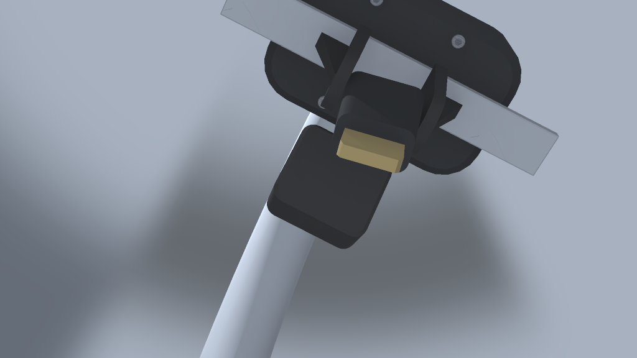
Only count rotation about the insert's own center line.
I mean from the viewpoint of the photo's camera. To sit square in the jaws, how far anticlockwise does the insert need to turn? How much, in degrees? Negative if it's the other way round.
-12
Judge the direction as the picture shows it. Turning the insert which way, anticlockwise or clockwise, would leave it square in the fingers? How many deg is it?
12° clockwise
